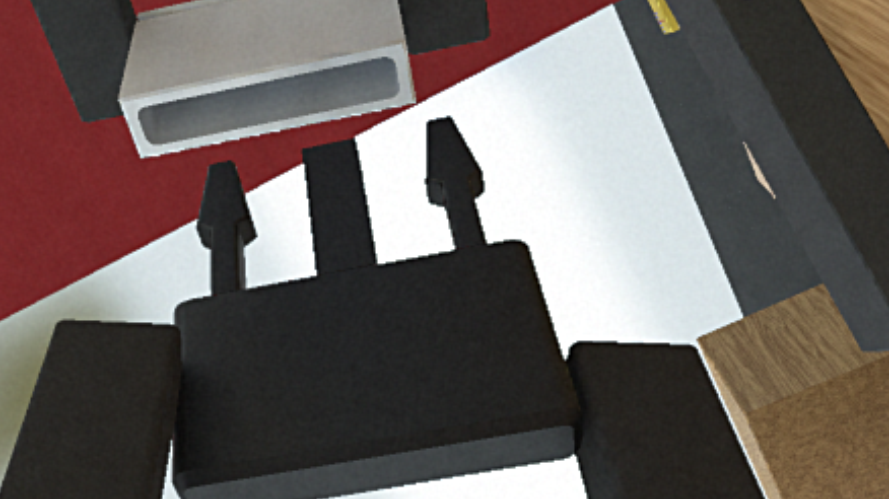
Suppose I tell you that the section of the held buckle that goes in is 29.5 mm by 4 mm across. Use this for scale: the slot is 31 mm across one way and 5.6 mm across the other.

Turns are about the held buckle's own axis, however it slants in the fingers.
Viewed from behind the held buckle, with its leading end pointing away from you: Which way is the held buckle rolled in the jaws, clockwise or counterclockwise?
counterclockwise

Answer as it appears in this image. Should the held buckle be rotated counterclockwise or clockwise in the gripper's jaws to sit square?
clockwise

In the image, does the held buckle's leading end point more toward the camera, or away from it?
away
